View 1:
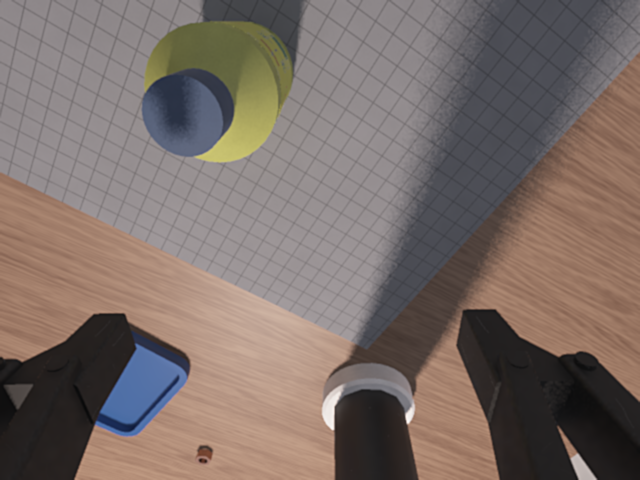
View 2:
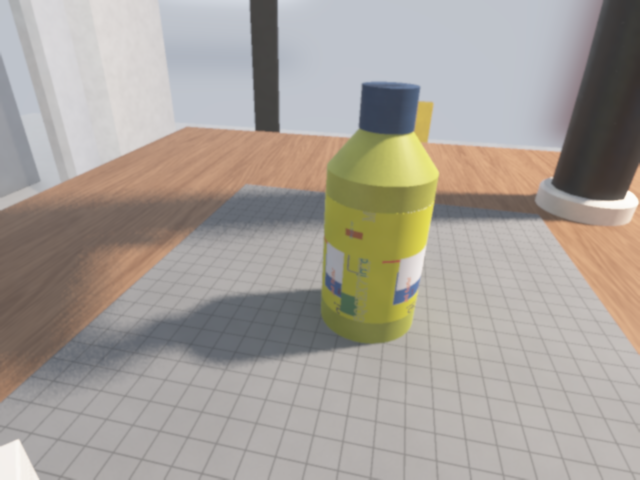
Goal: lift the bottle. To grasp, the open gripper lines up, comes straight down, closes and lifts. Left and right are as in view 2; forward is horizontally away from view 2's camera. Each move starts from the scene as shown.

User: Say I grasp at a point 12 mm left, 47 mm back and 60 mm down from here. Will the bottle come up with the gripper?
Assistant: No.

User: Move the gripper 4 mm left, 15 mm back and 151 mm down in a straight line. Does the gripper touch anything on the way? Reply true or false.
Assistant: true

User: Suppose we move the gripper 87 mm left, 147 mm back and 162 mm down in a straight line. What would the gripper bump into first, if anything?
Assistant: Nothing

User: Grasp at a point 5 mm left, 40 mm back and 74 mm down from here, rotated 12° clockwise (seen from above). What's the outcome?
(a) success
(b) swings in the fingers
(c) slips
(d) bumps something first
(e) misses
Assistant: e

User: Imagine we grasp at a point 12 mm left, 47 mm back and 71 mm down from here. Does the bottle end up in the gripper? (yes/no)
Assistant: no

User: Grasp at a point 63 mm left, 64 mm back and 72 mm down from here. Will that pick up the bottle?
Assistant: No.
